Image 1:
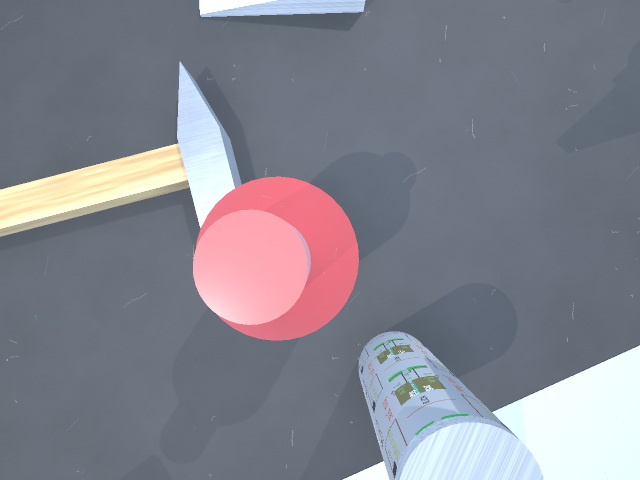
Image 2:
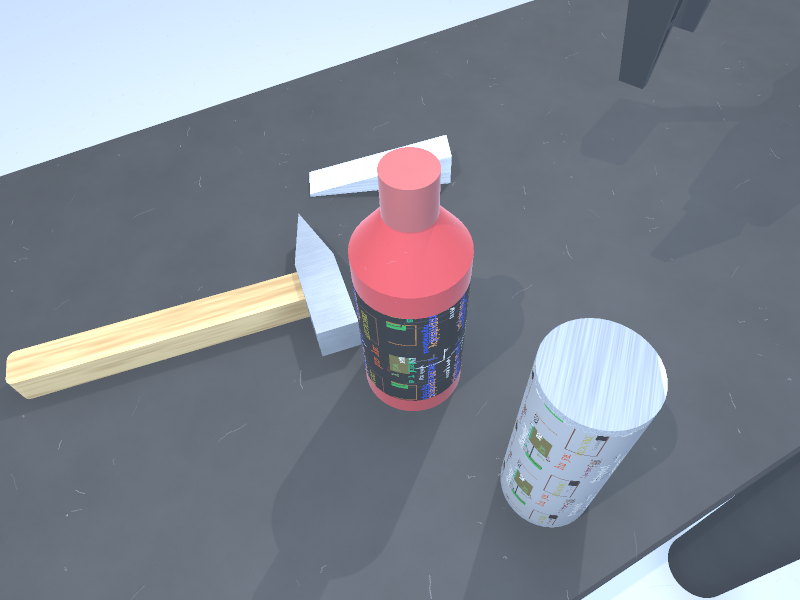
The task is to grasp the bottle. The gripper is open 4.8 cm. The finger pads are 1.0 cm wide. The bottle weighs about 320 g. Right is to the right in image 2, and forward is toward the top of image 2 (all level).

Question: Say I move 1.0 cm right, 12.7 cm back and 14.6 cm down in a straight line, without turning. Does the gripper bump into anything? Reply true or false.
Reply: true
